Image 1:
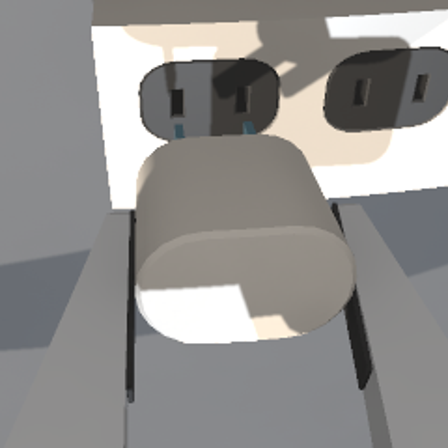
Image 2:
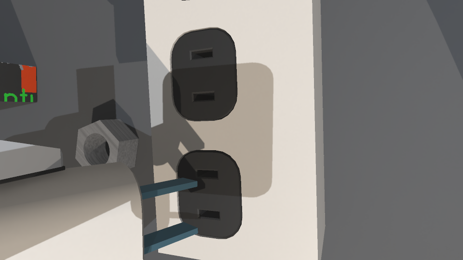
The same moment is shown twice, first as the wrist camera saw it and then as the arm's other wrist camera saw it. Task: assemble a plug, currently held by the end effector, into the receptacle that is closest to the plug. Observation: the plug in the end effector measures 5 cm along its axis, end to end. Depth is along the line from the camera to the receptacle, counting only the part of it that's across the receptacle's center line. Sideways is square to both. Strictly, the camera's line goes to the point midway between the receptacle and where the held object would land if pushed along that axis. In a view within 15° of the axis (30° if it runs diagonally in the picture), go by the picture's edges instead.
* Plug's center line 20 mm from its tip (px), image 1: [224, 186]
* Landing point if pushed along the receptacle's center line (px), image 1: [210, 101]
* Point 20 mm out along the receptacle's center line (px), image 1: [216, 179]
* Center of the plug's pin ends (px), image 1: [213, 137]
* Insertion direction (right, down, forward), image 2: [0.36, -0.07, 0.93]

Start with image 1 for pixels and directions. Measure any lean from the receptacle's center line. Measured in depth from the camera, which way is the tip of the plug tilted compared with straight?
Away from the camera

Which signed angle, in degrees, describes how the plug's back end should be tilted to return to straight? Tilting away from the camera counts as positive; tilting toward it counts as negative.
+22°

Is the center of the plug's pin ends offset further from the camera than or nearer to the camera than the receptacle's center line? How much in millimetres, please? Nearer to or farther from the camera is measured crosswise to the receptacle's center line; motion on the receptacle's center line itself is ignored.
0 mm
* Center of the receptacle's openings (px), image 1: [210, 102]
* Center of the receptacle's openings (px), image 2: [207, 194]
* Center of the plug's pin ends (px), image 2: [191, 204]
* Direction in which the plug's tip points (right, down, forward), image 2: [0.69, -0.04, 0.73]
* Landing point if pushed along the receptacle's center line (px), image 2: [207, 194]

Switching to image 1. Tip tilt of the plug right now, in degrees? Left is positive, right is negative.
+3°

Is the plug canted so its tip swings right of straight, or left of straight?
Left
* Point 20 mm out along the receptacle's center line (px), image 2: [171, 217]
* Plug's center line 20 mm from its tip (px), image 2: [120, 225]

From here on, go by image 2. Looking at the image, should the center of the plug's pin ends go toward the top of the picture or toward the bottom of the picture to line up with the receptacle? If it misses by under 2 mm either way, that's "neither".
neither
